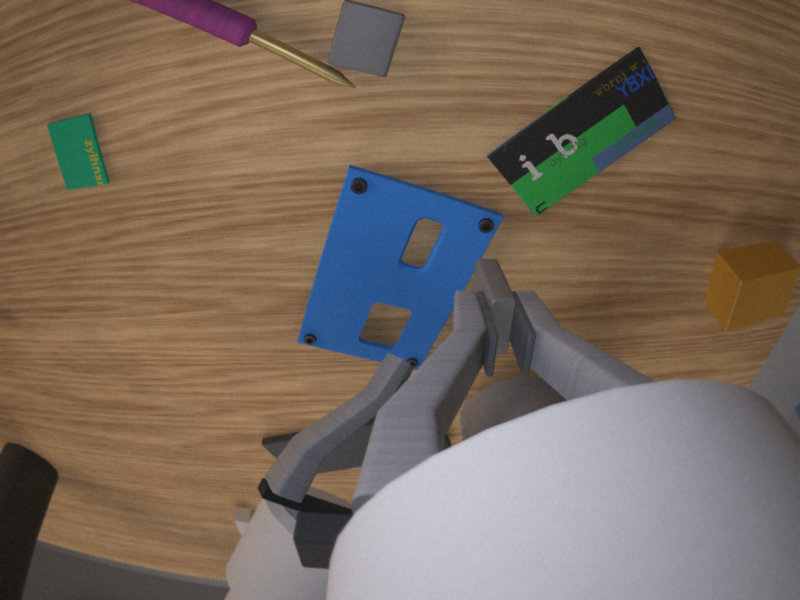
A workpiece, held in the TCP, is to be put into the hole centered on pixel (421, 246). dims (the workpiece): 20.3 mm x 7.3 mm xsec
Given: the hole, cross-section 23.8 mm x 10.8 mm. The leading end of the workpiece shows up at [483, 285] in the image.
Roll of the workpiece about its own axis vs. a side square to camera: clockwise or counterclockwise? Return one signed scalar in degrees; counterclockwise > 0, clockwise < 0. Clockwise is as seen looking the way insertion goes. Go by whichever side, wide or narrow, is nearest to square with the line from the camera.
-23
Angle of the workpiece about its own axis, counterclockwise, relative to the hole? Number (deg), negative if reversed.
20
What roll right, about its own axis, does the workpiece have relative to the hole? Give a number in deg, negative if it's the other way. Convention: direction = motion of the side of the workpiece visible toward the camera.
-20
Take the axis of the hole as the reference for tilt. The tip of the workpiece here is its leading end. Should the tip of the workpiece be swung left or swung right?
It should be swung right.
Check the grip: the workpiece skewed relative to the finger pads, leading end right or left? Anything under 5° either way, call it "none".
none
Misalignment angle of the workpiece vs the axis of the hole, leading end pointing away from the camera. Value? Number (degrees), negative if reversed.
4
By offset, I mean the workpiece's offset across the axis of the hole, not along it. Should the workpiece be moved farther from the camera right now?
Yes
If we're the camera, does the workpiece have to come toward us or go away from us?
away from us
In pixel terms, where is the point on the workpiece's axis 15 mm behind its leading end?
[494, 314]
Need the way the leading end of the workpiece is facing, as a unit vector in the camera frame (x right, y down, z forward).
[-0.06, -0.58, 0.82]
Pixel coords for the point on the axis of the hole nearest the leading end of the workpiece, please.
[428, 312]
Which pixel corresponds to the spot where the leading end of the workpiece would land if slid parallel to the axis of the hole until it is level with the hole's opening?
[466, 222]
